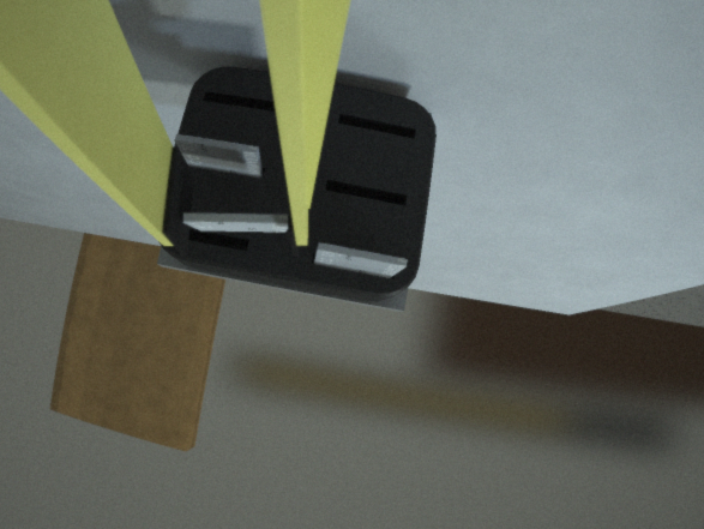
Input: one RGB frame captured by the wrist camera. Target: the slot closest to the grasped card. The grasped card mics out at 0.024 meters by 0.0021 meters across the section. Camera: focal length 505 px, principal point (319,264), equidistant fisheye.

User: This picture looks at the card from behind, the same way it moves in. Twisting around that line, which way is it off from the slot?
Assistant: Counterclockwise.

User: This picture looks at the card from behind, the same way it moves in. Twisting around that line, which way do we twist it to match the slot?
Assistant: Clockwise.

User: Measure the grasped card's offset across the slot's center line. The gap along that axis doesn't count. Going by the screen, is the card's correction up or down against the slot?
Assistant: The correction is down on the screen.

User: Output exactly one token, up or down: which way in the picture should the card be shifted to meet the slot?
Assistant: down

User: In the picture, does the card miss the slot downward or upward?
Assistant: It misses upward in the picture.

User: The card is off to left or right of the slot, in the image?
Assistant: Right

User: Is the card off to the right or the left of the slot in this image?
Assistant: The right

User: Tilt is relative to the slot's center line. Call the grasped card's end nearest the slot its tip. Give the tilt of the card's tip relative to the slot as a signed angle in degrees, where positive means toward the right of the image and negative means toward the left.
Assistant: -3°

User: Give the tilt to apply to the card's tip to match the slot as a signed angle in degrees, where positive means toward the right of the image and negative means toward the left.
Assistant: +3°

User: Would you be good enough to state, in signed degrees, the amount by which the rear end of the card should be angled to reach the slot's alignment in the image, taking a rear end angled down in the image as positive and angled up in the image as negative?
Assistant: -9°

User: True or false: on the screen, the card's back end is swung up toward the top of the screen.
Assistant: False
